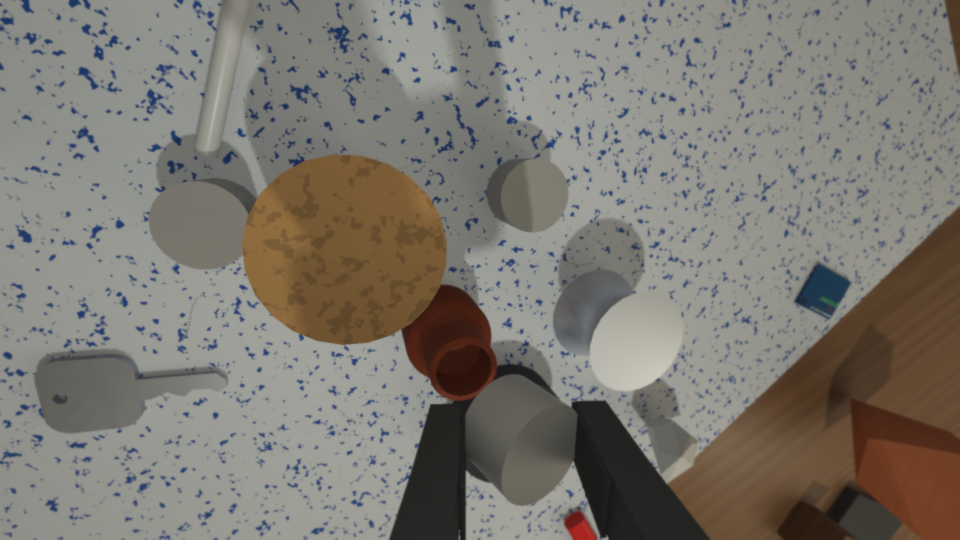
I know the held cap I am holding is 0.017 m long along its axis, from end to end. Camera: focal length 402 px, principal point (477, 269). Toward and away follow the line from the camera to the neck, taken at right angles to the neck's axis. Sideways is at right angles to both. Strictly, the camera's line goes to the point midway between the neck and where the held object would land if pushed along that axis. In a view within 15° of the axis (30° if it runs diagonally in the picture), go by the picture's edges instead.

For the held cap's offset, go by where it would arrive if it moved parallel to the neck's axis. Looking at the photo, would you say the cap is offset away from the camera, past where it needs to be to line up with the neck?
Yes

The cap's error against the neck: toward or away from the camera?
Away

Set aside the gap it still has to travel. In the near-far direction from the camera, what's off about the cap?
It's too far from the camera.

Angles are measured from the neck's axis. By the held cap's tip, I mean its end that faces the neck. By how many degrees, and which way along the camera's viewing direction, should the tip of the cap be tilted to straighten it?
8° away from the camera

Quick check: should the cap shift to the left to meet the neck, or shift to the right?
It should shift to the left.

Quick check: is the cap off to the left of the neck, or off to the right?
It's off to the right.

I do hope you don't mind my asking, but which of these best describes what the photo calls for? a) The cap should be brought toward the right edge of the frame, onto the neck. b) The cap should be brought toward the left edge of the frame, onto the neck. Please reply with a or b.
b

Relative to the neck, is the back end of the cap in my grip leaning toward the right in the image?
Yes
